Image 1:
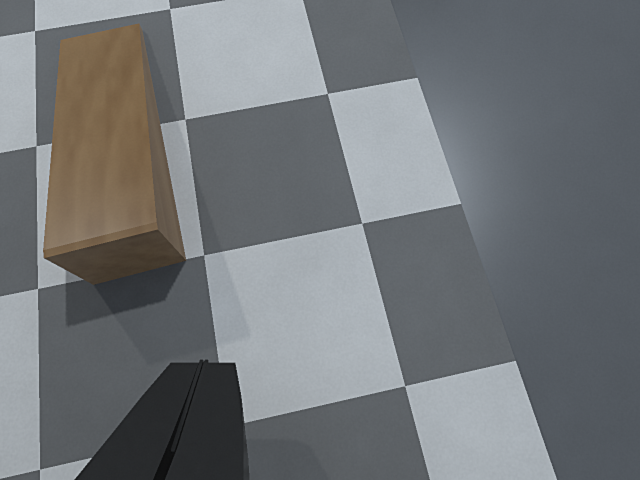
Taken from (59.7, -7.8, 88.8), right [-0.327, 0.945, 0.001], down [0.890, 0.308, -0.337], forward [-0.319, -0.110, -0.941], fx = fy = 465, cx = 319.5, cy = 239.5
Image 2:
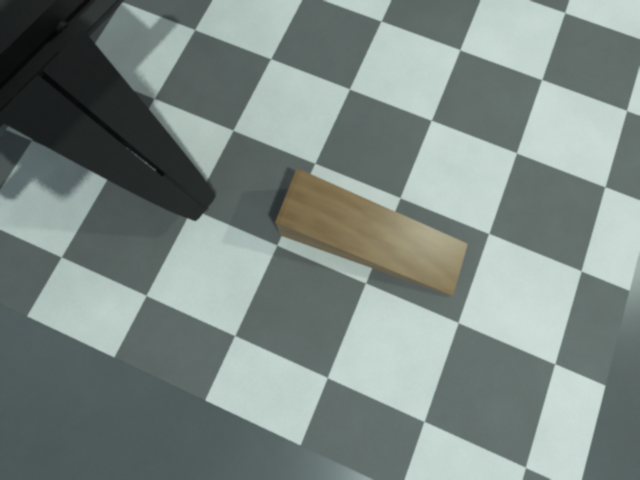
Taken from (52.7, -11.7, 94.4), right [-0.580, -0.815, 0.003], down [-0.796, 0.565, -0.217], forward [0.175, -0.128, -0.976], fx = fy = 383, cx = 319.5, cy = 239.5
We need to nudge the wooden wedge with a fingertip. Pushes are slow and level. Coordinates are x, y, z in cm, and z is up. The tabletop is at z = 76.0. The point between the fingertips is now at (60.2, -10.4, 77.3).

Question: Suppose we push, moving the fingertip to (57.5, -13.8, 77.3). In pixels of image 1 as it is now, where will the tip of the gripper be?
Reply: (129, 239)

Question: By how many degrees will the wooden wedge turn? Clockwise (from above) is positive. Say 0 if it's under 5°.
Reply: 0
